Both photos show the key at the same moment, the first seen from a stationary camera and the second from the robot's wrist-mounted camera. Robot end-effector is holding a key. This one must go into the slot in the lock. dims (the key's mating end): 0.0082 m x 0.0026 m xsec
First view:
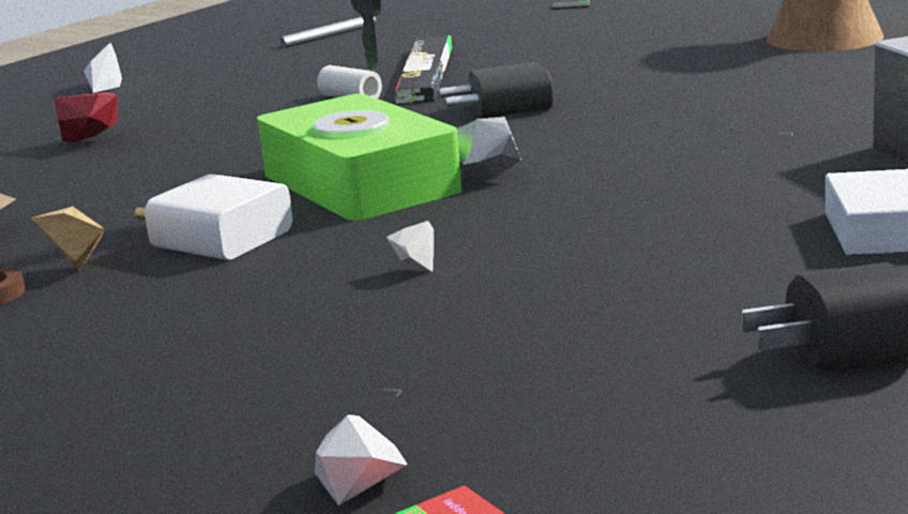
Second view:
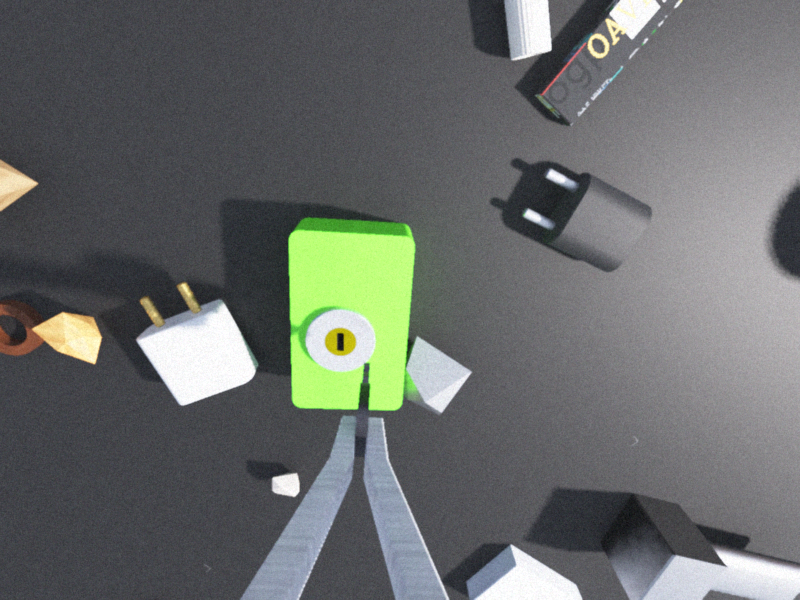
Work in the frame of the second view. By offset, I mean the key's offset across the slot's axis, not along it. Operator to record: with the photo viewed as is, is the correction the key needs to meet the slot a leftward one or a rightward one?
Leftward

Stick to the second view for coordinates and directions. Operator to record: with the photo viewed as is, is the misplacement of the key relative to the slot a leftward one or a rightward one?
Rightward

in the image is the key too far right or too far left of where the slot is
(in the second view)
too far right

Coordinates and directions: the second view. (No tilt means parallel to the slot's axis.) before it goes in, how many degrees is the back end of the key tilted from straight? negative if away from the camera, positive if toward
-4°

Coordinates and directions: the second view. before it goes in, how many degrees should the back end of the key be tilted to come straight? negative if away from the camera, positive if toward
+4°
